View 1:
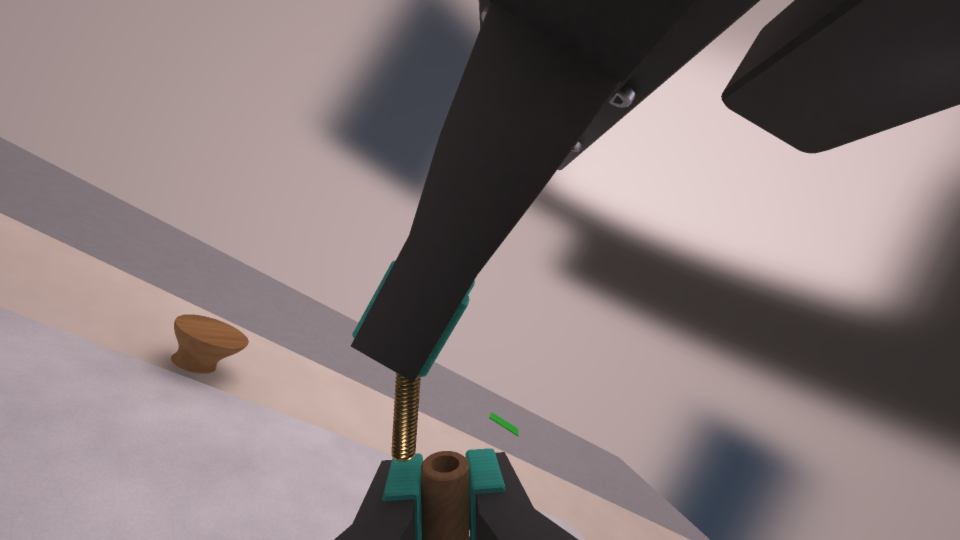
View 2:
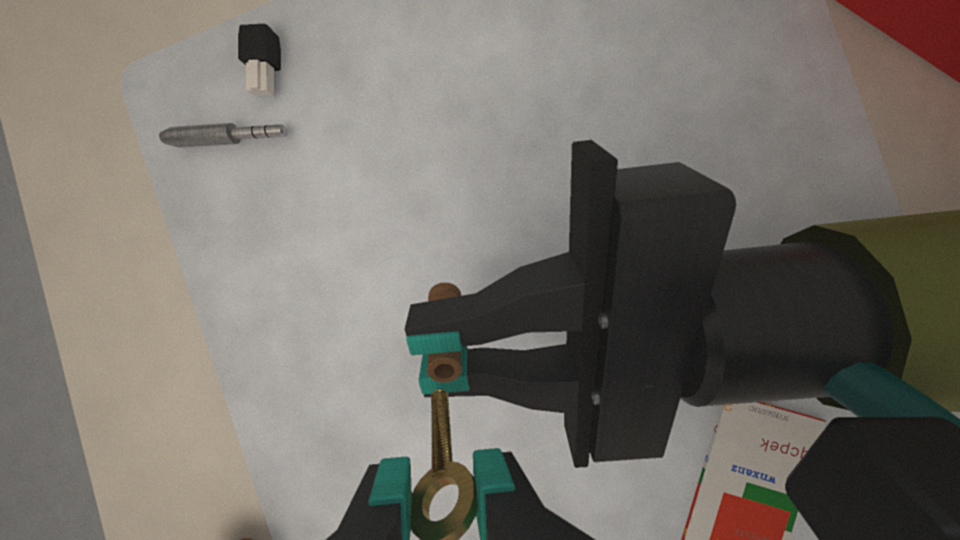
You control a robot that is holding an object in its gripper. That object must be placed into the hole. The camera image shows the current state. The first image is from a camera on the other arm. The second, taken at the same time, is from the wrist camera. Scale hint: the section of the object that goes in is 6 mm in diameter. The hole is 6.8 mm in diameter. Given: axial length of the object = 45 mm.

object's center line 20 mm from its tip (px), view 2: (441, 446)

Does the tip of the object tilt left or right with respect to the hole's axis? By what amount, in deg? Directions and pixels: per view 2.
left, 2°

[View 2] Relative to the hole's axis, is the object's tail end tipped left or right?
right

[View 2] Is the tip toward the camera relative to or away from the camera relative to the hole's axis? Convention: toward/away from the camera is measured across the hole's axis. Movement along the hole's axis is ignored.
away

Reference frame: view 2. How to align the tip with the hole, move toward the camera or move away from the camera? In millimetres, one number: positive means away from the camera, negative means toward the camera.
-11
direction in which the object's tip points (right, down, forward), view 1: [-0.09, 0.99, 0.13]

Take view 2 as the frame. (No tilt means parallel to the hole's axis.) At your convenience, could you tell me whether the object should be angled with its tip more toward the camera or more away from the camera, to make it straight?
Toward

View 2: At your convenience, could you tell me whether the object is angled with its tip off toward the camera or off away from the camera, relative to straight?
Away
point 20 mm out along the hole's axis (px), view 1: (445, 381)
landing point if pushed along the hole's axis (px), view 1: (403, 457)
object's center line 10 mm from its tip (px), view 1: (405, 415)
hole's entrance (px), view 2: (444, 371)
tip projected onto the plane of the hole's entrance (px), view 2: (439, 393)
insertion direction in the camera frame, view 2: [-0.07, -0.51, 0.86]
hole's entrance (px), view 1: (445, 463)
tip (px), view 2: (439, 395)
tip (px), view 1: (403, 454)
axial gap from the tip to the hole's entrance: 1 mm
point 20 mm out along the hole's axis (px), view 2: (444, 424)
